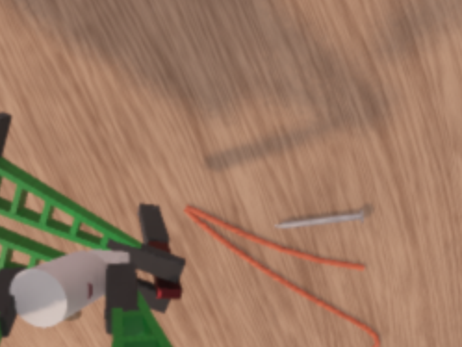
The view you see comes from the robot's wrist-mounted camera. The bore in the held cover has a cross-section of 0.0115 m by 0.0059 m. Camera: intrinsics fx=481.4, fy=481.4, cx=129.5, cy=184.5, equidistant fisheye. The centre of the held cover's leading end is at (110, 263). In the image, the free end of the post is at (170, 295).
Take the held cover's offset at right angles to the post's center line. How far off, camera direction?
24 mm too close to the camera.
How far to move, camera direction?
24 mm away from the camera.
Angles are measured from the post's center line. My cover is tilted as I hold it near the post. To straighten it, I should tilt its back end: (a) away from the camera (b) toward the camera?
a
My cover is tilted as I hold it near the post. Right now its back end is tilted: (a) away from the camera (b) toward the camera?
b
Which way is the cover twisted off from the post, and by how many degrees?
Counterclockwise, 10°
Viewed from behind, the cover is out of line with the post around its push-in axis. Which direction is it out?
Counterclockwise
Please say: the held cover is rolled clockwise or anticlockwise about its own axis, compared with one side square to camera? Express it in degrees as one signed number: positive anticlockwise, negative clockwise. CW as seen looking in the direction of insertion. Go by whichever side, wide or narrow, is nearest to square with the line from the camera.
-28
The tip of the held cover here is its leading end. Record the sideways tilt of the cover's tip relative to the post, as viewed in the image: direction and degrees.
Right, 23°
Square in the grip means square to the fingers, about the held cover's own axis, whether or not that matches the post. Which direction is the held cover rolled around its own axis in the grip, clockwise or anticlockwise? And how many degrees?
clockwise, 4 deg
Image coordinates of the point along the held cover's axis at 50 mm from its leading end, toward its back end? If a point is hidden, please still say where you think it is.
(43, 295)
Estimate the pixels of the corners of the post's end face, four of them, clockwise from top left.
(161, 292), (179, 293), (178, 298), (160, 297)
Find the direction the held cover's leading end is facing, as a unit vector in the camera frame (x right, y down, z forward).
[0.38, -0.05, 0.92]
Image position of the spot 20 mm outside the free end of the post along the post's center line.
(176, 320)
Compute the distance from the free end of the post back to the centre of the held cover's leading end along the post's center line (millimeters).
8 mm
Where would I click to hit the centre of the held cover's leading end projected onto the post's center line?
(172, 305)
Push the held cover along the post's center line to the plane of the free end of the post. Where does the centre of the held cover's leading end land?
(110, 254)
